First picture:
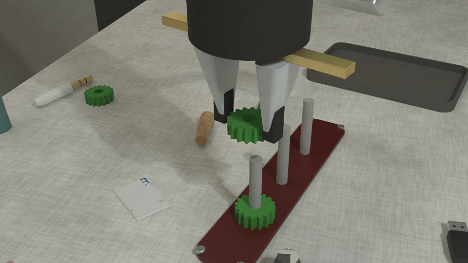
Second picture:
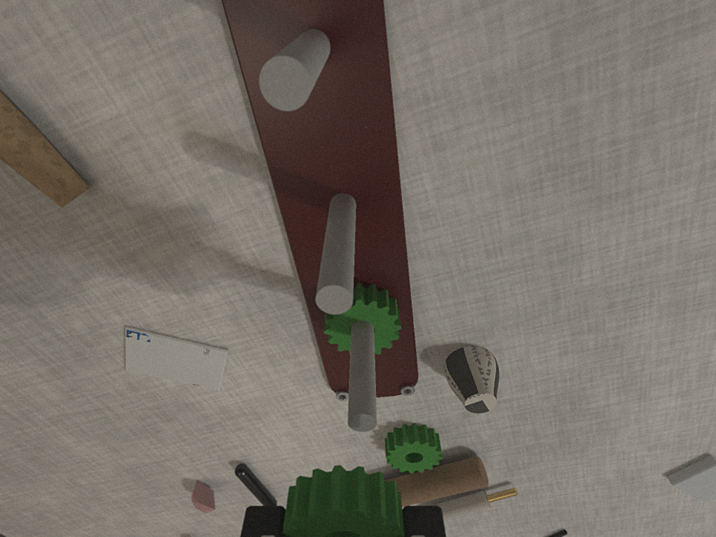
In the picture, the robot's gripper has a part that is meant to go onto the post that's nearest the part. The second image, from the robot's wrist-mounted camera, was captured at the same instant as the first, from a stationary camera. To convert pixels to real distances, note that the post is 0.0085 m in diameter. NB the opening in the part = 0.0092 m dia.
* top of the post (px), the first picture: (255, 158)
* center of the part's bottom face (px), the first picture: (249, 131)
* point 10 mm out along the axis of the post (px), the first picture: (256, 146)
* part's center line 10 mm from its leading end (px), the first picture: (249, 118)
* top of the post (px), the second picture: (362, 423)
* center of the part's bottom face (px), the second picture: (344, 495)
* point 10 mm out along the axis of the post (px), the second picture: (362, 455)
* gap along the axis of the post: 20.0 mm
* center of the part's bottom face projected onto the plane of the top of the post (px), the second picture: (347, 426)
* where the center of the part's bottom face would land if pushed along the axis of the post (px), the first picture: (249, 157)

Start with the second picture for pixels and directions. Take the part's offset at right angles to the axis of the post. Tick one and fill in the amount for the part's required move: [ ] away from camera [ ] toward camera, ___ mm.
Toward camera, 1.6 mm

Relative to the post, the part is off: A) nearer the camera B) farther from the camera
B

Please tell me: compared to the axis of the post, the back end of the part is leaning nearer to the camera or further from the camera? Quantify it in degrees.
0°

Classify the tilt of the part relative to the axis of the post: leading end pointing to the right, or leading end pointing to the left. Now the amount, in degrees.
left, 1°

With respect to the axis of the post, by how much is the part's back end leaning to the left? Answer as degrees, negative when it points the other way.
-1

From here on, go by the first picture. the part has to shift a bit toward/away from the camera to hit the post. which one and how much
toward, 1.3 mm
